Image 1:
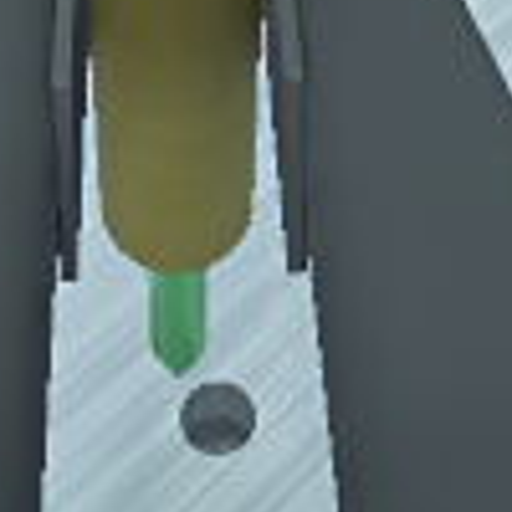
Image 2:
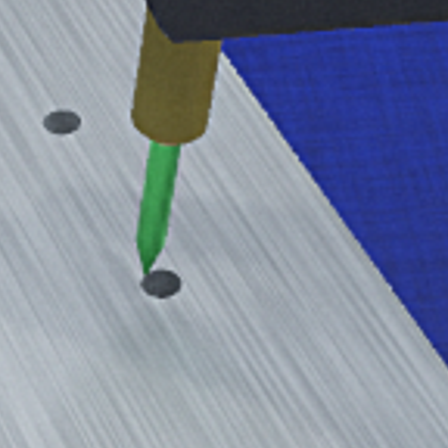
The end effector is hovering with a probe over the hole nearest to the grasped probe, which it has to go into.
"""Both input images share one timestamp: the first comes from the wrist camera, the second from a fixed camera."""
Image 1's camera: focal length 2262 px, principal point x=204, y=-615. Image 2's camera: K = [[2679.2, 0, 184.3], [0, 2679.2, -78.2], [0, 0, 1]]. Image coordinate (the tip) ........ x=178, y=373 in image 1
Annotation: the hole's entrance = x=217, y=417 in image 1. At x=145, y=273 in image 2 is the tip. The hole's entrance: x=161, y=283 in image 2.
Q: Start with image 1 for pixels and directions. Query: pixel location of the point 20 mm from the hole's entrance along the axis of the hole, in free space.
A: x=215, y=248
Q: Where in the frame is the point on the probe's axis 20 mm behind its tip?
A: x=177, y=234
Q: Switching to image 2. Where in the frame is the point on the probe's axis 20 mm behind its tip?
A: x=164, y=148
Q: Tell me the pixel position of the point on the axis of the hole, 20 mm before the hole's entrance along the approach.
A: x=161, y=157
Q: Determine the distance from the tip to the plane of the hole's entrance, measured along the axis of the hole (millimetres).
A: 3.5 mm
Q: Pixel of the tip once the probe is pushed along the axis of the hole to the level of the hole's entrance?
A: x=145, y=295
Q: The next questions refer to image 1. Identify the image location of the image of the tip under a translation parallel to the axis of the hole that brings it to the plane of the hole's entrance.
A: x=179, y=401
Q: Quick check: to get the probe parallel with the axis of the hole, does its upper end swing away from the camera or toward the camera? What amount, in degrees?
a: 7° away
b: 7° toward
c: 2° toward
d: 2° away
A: a
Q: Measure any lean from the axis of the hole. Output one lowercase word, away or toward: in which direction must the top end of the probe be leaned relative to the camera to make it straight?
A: away
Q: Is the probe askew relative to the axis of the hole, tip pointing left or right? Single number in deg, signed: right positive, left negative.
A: -1
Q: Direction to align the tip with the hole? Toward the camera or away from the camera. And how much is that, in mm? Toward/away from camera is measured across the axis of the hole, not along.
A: toward, 1.2 mm
